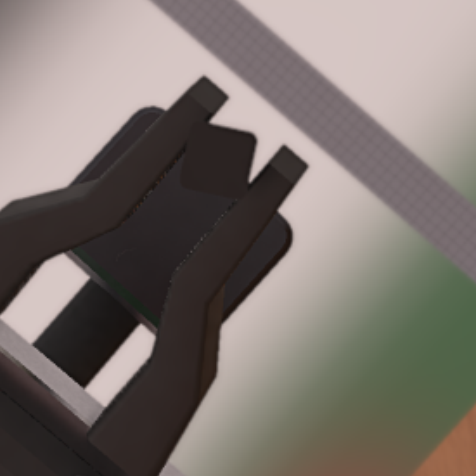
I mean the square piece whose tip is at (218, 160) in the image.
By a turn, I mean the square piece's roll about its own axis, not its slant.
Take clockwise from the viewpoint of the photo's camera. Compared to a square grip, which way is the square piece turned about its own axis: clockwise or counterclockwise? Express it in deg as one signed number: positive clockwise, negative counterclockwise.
-28
